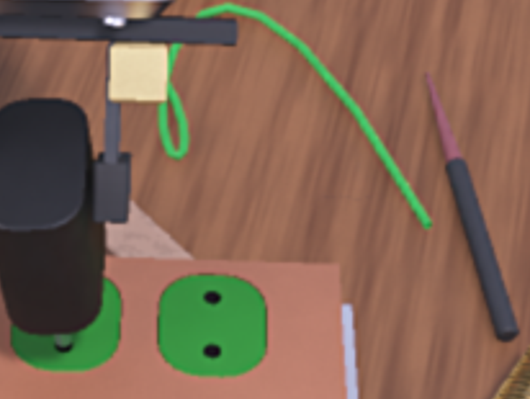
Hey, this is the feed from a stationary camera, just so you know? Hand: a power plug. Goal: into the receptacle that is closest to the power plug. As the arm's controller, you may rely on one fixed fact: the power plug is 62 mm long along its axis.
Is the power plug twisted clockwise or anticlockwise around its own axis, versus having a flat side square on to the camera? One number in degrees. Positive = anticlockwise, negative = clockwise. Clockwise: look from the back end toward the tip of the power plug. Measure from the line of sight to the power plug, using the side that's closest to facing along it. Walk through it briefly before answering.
Across its tip, its midline runs from (58, 311) to (73, 311)
Square to the camera, that would run from (58, 313) to (73, 310)
So it's rolled about 13° clockwise
Answer: -13
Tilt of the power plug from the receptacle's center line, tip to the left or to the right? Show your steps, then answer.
Tip at (66, 311)
50 mm back along its center line: (41, 193)
If it were straight, that would be at (62, 178)
The difference has a component of 21.8 px to the left
At about 4.07 px/mm, that's 21.8 / 4.07 = 5.4 mm
Its back end leans asin(5.4 / 50) = 6° that way, so its tip points to the right
Answer: right
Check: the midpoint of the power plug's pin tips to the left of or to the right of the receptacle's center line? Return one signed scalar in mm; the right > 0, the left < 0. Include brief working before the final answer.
Tip at (66, 311), receptacle at (66, 318)
Gap along the axis ≈ 3.1 mm
Pushed straight in, it lands at (66, 319)
Its miss has a component of 0.1 px to the left
Scale that way ≈ 3.71 px/mm
Offset = 0.1 / 3.71 = 0.0 mm
Answer: 0.0
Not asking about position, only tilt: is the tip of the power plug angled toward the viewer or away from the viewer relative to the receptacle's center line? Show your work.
Tip at (66, 311)
50 mm back along its center line: (41, 193)
If it were straight, that would be at (62, 178)
The difference has a component of 12.9 px toward the viewer
At about 2.87 px/mm, that's 12.9 / 2.87 = 4.5 mm
Its back end leans asin(4.5 / 50) = 5° that way, so its tip points away from the viewer
Answer: away
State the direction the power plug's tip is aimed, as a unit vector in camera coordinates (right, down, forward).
[0.10, 0.60, 0.79]
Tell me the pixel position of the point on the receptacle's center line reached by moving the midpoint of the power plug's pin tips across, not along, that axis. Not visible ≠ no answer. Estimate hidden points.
(66, 311)
